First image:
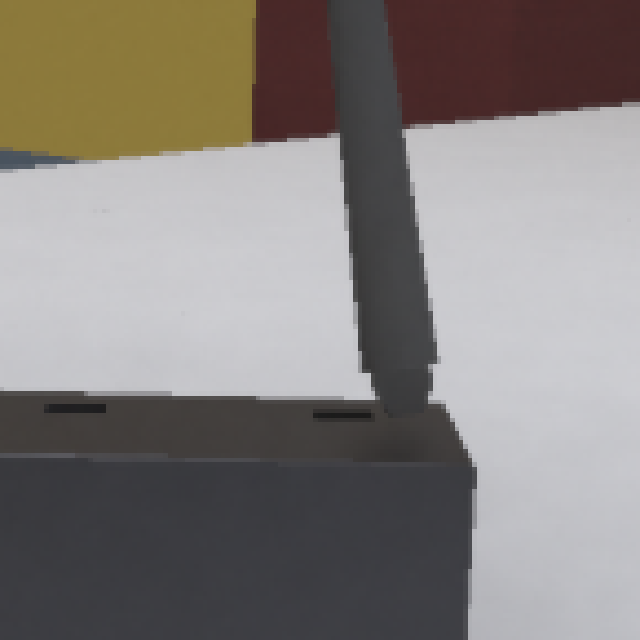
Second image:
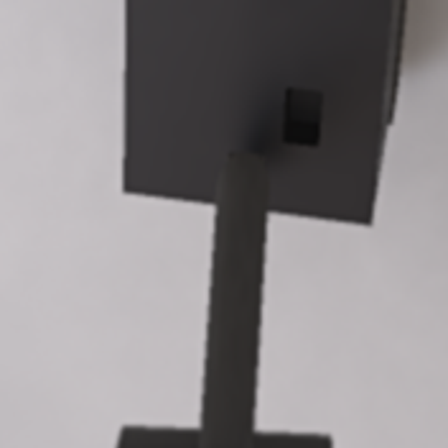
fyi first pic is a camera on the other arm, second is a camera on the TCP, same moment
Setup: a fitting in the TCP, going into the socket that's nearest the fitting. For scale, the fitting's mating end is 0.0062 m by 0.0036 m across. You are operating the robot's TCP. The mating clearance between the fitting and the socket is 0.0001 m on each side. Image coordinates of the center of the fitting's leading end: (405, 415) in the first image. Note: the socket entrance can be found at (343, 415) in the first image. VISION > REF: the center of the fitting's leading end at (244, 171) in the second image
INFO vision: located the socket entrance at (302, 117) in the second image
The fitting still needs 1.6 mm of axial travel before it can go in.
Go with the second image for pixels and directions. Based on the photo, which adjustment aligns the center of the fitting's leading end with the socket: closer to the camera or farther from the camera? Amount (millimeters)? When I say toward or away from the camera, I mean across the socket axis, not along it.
7.2 mm closer

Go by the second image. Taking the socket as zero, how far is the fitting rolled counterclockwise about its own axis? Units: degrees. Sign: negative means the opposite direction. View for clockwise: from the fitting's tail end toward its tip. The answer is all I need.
0

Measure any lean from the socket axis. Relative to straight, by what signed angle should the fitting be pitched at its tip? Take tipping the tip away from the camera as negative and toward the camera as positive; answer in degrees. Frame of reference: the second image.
+11°

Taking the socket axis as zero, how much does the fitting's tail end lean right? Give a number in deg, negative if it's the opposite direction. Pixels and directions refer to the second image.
7

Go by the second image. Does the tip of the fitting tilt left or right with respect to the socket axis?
Left
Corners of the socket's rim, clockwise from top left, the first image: (312, 410), (371, 412), (374, 420), (313, 419)
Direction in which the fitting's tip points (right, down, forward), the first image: [0.12, 0.99, 0.04]
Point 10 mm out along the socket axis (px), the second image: (286, 170)
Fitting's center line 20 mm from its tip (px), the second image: (238, 265)
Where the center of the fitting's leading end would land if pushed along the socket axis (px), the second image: (247, 163)
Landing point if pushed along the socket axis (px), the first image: (405, 429)
